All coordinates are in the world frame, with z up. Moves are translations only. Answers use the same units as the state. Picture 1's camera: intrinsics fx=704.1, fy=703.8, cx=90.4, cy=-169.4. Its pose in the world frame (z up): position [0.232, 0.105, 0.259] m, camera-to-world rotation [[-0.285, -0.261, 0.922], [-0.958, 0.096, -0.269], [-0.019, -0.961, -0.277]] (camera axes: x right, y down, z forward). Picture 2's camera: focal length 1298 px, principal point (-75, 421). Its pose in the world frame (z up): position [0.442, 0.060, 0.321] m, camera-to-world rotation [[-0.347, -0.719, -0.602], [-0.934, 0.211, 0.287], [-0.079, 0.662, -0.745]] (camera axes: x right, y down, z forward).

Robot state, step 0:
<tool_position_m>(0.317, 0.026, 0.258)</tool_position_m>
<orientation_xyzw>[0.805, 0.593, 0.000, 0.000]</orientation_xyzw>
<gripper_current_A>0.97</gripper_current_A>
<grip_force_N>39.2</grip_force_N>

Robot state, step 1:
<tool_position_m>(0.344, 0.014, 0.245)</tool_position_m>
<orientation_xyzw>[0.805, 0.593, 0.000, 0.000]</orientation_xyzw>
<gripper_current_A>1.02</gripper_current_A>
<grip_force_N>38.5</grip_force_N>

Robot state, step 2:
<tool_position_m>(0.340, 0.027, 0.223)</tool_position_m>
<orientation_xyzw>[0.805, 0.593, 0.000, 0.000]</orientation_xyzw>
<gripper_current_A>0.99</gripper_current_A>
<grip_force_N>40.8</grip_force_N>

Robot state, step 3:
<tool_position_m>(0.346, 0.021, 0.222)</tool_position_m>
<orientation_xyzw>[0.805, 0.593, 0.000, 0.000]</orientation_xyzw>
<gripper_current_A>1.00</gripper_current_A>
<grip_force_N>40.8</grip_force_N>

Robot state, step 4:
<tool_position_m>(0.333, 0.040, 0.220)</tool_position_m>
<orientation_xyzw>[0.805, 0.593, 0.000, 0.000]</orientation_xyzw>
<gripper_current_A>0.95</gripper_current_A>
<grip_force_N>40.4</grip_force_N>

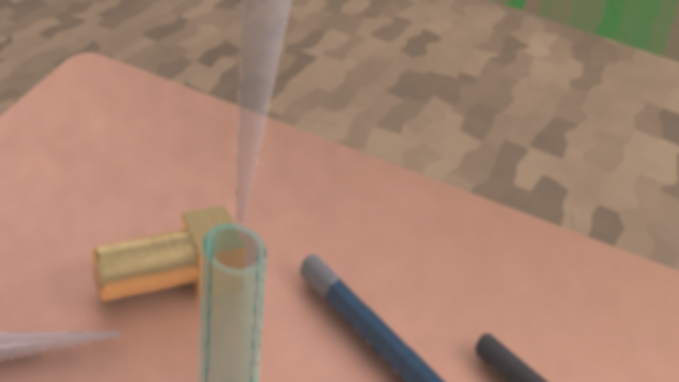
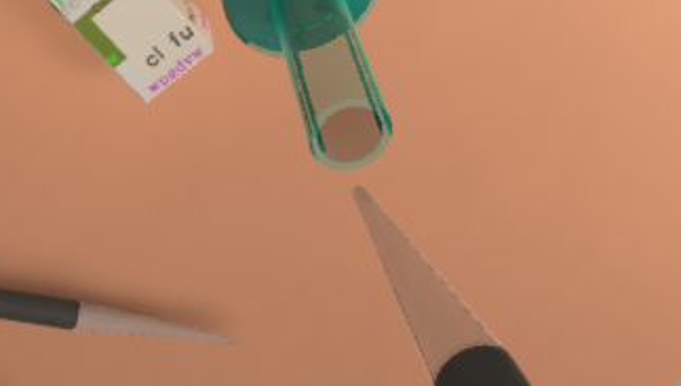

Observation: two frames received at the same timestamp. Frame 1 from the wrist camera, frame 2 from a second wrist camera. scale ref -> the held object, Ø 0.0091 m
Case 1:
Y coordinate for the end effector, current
0.040 m

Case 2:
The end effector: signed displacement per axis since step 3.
(-0.013, 0.019, -0.002)

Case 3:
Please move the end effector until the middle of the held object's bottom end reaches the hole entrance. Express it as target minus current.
(0.003, -0.001, -0.010)

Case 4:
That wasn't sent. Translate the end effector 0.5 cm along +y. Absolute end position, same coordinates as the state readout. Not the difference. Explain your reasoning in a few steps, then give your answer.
Now at (0.333, 0.040, 0.220)
Move by (0.000, 0.005, 0.000)
x: 0.333 + 0.000 = 0.333
y: 0.040 + 0.005 = 0.045
z: 0.220 + 0.000 = 0.220
Final answer: (0.333, 0.045, 0.220)
